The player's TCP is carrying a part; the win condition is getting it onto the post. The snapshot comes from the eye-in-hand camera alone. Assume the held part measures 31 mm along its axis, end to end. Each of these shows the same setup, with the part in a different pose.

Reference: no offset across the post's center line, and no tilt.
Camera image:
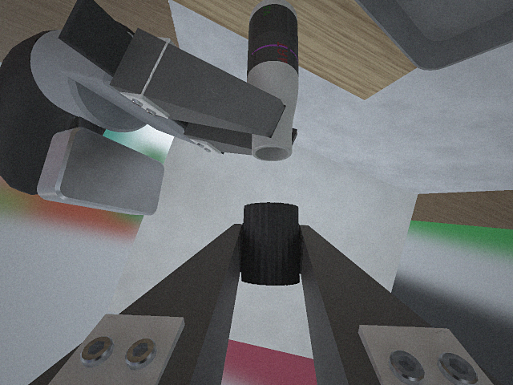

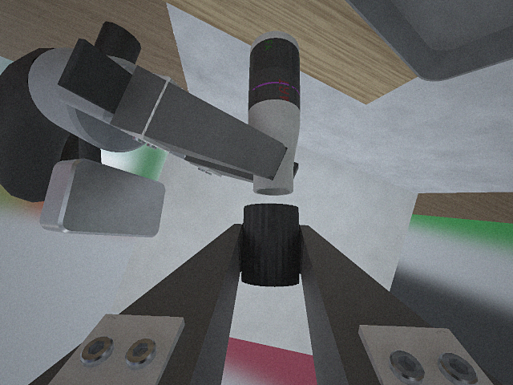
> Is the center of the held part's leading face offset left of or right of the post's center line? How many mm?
left, 0.8 mm

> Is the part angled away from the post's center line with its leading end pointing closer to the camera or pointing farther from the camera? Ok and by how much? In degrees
0°

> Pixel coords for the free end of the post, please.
(273, 192)

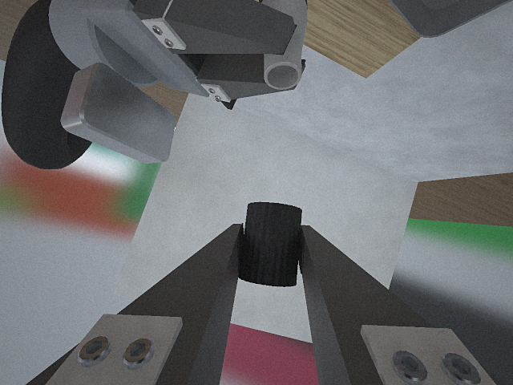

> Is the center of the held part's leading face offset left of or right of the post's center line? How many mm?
left, 3.5 mm

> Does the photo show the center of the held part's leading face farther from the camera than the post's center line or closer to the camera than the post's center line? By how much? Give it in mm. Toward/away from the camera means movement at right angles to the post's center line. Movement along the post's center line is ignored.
farther, 0.6 mm

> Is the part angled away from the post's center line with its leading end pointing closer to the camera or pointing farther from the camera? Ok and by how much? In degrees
0°

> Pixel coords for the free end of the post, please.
(282, 77)

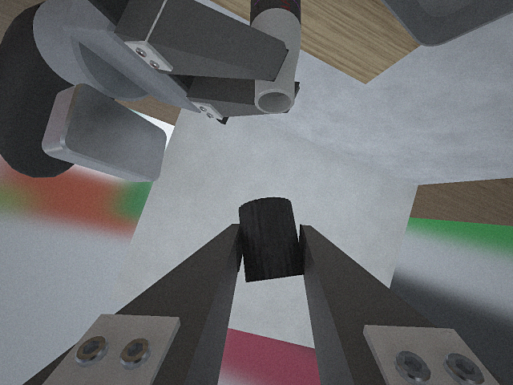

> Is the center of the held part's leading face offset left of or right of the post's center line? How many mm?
left, 3.9 mm

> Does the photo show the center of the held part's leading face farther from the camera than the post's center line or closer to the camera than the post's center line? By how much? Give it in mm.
farther, 5.8 mm

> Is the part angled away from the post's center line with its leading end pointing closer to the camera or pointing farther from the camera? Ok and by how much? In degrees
farther, 8°

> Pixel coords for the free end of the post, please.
(274, 103)

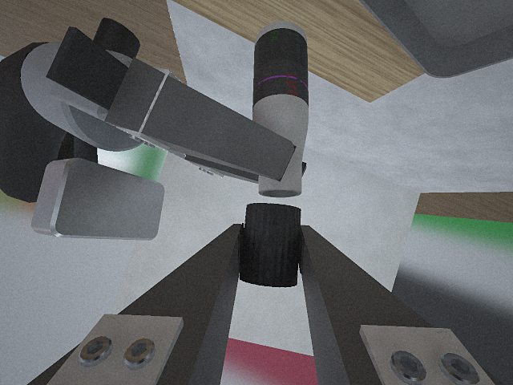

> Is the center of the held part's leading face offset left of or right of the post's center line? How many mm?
left, 2.8 mm

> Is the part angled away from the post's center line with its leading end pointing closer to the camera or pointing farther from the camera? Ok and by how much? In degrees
farther, 1°

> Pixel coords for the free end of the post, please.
(279, 193)

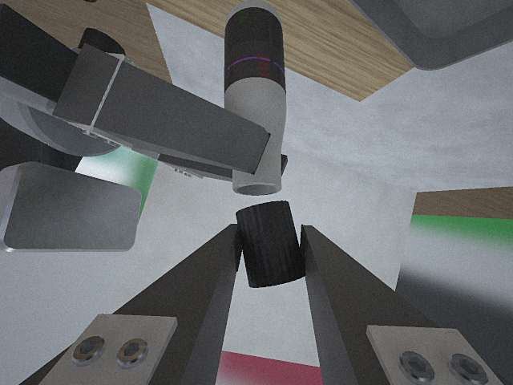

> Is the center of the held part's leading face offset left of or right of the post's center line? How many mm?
right, 1.9 mm

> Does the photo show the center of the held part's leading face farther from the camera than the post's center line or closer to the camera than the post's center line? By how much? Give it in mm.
farther, 15.0 mm

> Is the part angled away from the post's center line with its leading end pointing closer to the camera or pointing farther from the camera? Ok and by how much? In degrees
0°

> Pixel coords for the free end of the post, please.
(257, 190)

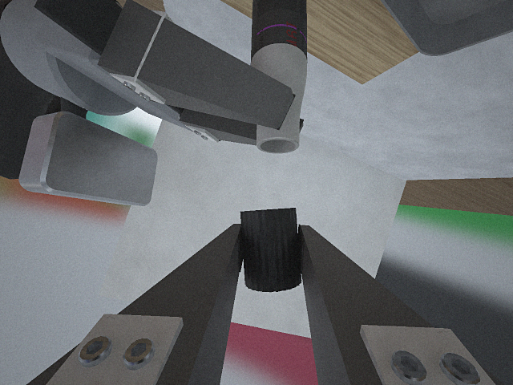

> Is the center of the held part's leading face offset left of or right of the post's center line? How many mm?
left, 3.9 mm

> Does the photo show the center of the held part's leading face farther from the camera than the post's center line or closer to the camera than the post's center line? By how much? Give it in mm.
farther, 2.1 mm

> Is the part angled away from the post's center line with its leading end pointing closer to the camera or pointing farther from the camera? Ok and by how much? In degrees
closer, 5°

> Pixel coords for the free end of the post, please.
(277, 146)

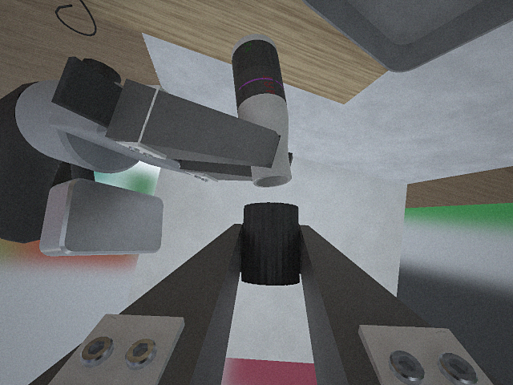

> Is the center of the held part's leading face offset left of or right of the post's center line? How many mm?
left, 2.3 mm

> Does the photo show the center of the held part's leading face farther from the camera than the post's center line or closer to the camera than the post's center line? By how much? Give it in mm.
closer, 5.2 mm

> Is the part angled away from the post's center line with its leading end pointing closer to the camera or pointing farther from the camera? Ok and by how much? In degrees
closer, 2°

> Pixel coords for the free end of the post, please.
(272, 181)
